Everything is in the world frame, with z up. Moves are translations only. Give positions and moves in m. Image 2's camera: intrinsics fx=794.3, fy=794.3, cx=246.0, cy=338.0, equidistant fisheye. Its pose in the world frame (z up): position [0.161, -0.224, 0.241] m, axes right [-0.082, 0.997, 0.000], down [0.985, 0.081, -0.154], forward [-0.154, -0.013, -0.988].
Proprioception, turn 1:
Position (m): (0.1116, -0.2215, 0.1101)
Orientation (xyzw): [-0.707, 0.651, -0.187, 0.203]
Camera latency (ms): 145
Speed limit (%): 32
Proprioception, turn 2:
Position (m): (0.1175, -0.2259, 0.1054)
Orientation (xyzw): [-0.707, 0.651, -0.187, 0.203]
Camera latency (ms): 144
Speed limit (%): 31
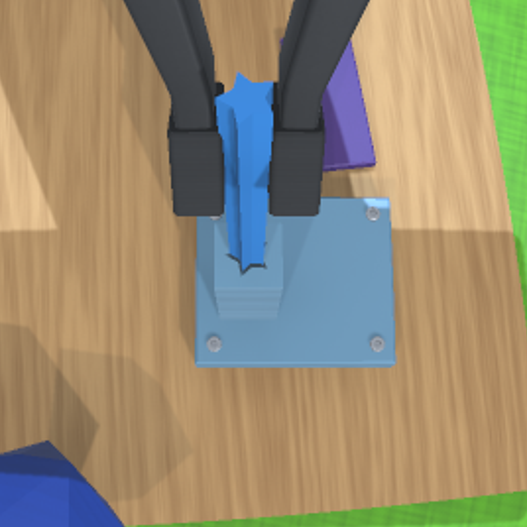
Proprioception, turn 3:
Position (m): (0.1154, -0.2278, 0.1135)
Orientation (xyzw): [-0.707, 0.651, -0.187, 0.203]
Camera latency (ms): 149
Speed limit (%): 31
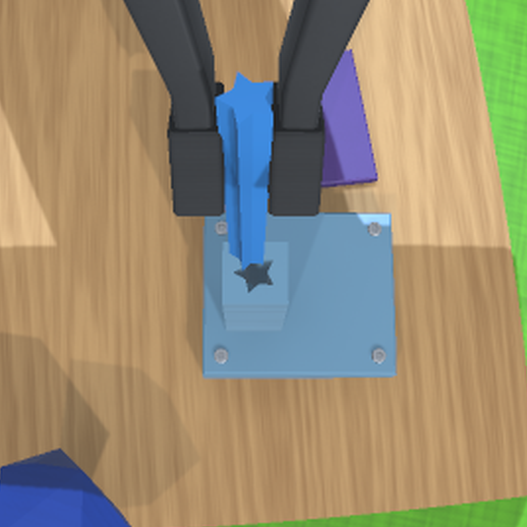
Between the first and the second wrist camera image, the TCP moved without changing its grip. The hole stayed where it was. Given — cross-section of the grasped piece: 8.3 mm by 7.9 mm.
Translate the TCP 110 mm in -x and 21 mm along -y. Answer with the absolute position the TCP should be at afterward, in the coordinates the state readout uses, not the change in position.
(0.0054, -0.2488, 0.1135)
